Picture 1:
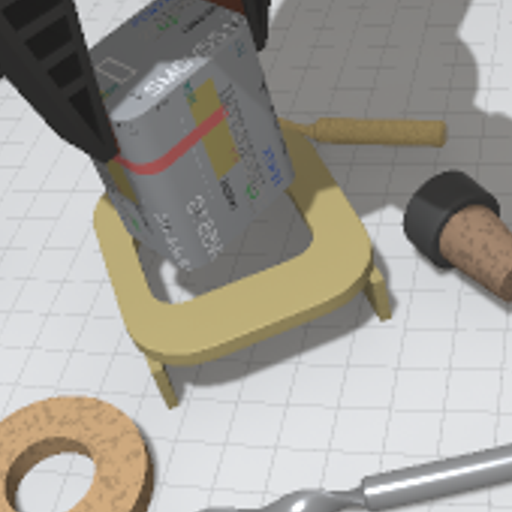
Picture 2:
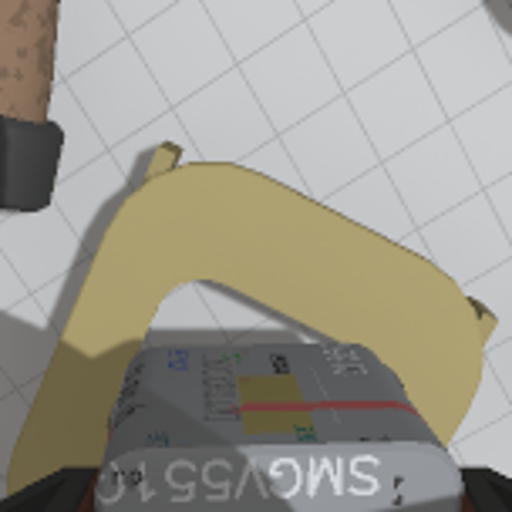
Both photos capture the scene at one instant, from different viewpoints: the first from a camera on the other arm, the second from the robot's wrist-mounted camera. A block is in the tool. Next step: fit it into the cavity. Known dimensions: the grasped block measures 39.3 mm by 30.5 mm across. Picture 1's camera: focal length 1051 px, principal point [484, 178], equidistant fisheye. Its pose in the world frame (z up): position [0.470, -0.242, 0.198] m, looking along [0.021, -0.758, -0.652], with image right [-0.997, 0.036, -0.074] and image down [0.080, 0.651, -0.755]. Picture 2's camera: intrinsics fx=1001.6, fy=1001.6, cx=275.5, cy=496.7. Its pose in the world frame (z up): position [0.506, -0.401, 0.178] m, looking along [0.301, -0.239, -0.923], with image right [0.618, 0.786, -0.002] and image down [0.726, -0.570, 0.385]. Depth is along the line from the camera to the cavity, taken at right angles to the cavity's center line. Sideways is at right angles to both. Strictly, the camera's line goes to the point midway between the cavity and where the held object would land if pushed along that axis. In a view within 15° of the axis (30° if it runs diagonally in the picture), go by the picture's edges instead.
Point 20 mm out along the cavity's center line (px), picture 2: [253, 461]
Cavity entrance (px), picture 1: [220, 236]
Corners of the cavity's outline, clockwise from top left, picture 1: [126, 226], [277, 168], [322, 247], [157, 312]
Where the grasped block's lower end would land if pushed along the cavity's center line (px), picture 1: [221, 237]
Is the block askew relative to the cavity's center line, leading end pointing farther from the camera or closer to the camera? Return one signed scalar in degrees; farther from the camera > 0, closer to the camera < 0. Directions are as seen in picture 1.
+3
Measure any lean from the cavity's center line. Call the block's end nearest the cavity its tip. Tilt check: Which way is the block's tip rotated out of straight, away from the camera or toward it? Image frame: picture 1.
The tip is rotated 3° away from the camera.
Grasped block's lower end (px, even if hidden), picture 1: [210, 201]
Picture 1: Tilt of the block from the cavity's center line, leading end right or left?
Right
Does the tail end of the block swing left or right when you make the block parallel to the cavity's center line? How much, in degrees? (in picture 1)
Right, 3°
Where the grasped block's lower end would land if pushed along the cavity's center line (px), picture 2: [256, 415]
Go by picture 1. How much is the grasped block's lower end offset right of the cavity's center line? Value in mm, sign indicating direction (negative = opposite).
0
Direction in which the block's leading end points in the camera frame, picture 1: [0.10, 0.70, 0.71]
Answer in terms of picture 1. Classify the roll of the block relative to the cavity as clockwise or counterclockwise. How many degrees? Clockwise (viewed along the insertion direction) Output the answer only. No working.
Counterclockwise, 26°
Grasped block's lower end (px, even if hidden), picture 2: [255, 440]
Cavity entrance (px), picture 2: [256, 418]
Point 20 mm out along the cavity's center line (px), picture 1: [201, 178]
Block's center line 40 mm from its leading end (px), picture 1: [161, 79]
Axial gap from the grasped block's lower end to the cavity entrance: 13 mm
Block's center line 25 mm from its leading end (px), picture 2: [266, 499]
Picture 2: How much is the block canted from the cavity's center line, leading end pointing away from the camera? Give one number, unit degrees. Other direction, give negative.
+2
